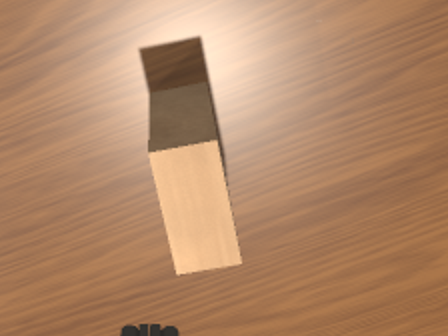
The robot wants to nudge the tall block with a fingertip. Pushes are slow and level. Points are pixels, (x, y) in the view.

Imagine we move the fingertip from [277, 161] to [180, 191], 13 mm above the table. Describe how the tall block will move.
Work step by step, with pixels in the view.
In the view, it goes mostly left.
The center of mass is at [192, 172]. Projected to the push's height, it's at [190, 153].
The push's line passes below the center of mass.
Pushing left, below the center of mass, turns it clockwise.
Answer: It slides, and turns clockwise by about 45° (seen from above).
